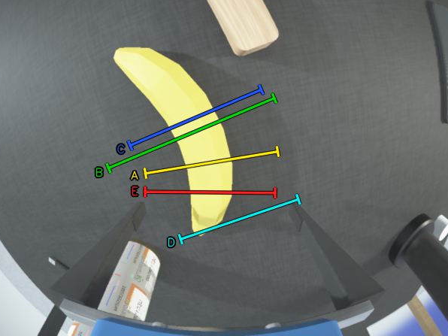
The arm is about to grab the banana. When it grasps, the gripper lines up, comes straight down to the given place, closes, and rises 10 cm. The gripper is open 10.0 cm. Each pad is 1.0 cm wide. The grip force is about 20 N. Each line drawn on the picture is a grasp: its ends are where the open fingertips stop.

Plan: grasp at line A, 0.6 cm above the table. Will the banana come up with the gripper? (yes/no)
yes
